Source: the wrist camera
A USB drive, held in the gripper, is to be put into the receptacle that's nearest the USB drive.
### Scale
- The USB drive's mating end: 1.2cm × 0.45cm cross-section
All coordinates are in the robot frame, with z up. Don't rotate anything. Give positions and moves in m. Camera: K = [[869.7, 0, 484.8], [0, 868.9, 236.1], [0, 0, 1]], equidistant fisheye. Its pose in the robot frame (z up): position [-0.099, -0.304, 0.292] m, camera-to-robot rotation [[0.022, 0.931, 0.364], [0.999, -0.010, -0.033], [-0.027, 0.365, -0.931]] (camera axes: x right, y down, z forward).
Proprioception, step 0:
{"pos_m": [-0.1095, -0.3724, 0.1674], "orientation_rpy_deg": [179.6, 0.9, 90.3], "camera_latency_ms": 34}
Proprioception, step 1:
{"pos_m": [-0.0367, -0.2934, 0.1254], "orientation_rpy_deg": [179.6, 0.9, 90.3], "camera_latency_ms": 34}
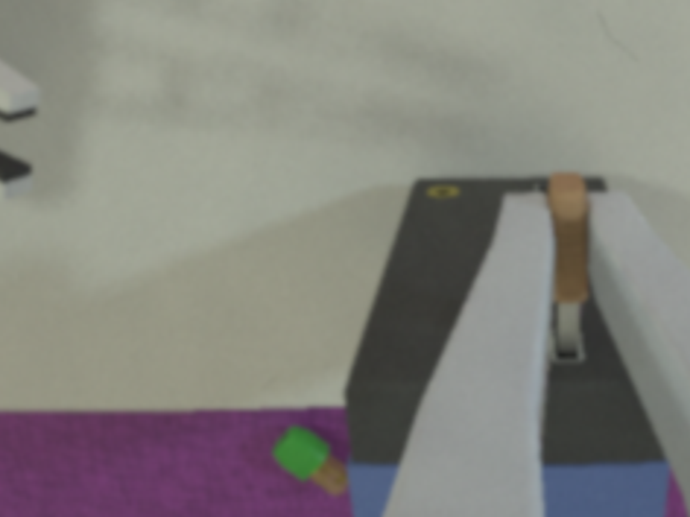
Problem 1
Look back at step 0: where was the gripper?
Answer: [-0.1095, -0.3724, 0.1674]
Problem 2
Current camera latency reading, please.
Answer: 34 ms
